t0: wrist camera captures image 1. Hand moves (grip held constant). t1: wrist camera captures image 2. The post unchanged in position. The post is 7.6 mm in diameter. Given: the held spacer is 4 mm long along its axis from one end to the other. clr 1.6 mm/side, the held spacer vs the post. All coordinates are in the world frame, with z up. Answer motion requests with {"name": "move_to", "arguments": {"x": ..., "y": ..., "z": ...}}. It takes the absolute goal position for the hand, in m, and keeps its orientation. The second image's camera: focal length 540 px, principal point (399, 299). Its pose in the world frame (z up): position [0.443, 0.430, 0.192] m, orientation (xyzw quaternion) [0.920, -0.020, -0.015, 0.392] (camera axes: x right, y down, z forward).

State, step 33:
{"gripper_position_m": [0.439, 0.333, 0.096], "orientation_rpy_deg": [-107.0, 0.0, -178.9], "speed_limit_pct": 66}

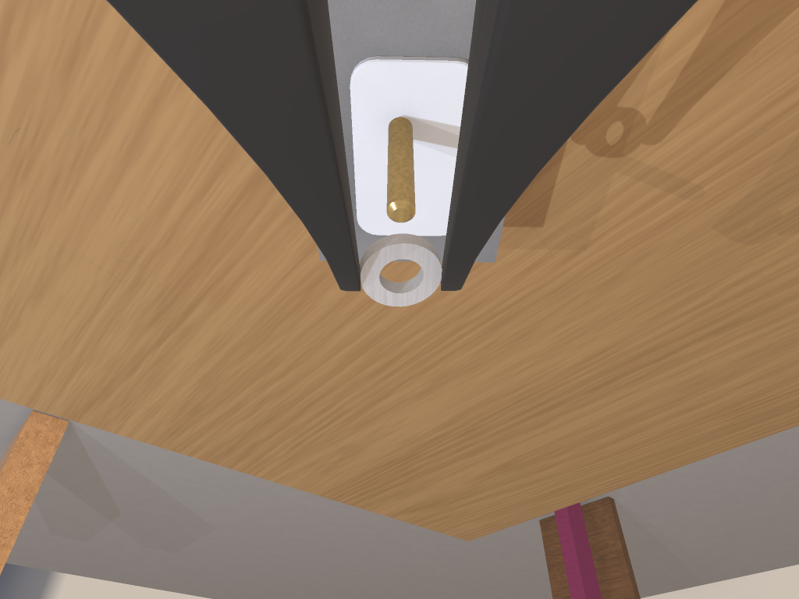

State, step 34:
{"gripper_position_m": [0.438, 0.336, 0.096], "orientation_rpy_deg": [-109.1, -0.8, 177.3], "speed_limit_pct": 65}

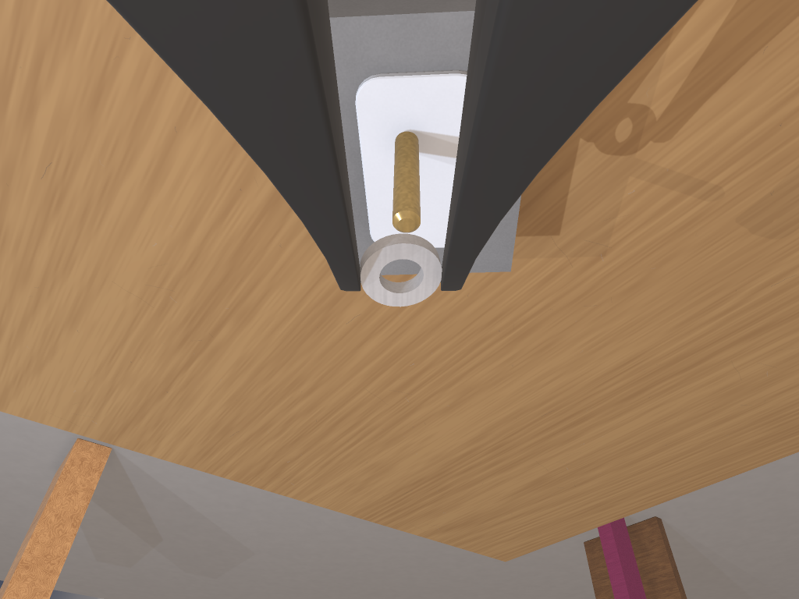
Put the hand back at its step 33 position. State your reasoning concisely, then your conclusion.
Now at [0.438, 0.336, 0.096]
Move by [0.001, -0.003, 0.000]
x: 0.438 + 0.001 = 0.439
y: 0.336 - 0.003 = 0.333
z: 0.096 + 0.000 = 0.096
Final answer: {"name": "move_to", "arguments": {"x": 0.439, "y": 0.333, "z": 0.096}}
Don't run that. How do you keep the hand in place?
{"name": "move_to", "arguments": {"x": 0.438, "y": 0.336, "z": 0.096}}
